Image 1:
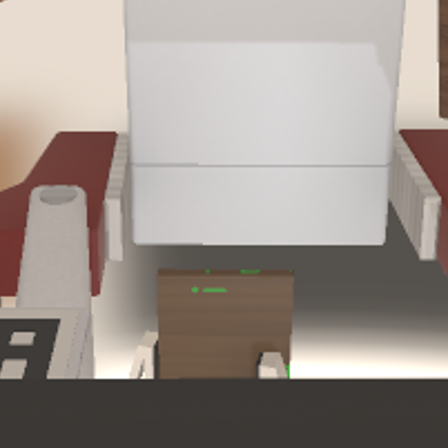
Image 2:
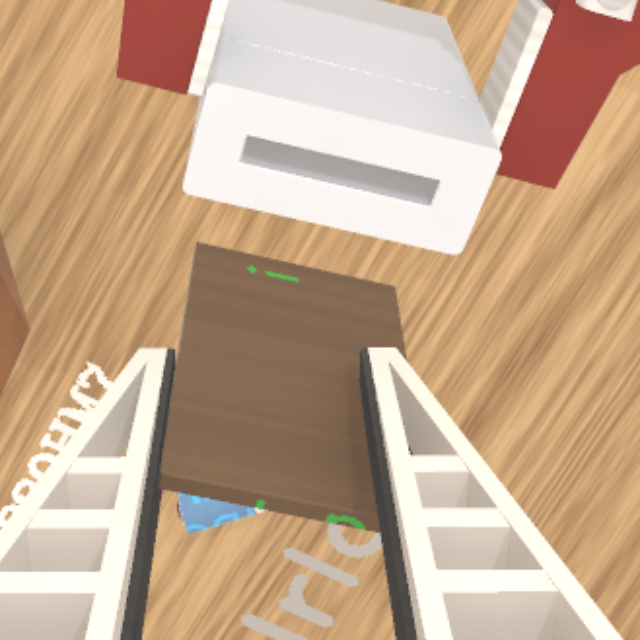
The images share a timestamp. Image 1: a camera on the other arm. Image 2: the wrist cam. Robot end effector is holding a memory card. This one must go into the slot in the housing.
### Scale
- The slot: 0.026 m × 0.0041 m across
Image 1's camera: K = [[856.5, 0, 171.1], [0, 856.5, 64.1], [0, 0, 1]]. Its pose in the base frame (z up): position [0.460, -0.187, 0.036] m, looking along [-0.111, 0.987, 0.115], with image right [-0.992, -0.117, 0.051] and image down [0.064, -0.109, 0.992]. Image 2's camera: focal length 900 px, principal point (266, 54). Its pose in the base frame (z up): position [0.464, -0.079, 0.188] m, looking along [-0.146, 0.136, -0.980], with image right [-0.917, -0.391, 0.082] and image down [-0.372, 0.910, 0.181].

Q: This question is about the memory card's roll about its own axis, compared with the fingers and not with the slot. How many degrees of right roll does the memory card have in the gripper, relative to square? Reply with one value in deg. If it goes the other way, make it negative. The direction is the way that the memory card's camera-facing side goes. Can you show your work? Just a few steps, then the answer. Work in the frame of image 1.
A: Across its leading end, its midline runs from (156, 271) to (293, 272)
Square in the fingers, that would run from (159, 261) to (292, 283)
So it's rolled about 15° right
Answer: +15
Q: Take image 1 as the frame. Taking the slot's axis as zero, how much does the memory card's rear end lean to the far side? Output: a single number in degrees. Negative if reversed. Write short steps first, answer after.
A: Leading end at (224, 272)
20 mm back along its center line: (224, 362)
If it were straight, that would be at (224, 362)
The difference has a component of 0.0 px to the far side
At about 3.76 px/mm, that's 0.0 / 3.76 = 0.0 mm
Its rear end leans asin(0.0 / 20) = 0° that way
Answer: 0
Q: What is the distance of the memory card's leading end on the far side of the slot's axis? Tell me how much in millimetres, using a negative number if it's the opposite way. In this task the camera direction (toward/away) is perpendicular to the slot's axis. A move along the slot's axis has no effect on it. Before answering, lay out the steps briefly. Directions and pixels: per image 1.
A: Image 1: leading end at (224, 272), slot at (255, 215)
Image 2: leading end at (294, 270), slot at (340, 172)
Let g be the gap along the axis, d the offset away from image 1's camera, and s the offset to the right in image 1
s ≈ -5.0 mm
In image 1 it looks 10.1 mm out along the axis: 0.85 g - 0.53 d - 0.01 s = 10.1
In image 2 it looks 10.9 mm out along the axis: 0.53 g + 0.8 d + 0.26 s = 10.9
Solving: g = 15.1 mm, d = 5.2 mm
Answer: +5.2
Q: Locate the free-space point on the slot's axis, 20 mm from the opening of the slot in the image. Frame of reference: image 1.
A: (253, 315)
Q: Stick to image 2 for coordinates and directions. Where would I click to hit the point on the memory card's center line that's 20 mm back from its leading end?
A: (295, 400)
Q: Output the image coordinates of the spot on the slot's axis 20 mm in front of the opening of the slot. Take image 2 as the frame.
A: (349, 269)
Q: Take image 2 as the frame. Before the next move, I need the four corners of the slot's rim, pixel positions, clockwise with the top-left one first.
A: (247, 136), (440, 181), (430, 207), (239, 163)
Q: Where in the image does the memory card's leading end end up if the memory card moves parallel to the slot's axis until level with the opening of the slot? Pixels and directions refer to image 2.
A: (294, 198)
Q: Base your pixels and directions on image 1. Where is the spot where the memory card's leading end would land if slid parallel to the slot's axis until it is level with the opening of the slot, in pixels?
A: (225, 197)
